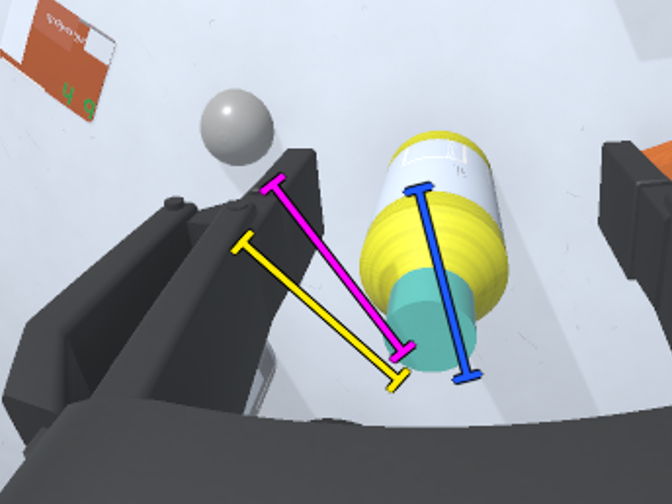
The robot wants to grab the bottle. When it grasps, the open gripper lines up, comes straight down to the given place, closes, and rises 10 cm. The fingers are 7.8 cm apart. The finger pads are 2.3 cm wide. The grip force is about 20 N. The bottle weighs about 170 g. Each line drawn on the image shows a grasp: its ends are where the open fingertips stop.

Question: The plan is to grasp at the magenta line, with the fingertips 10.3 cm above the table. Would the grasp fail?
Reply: Yes
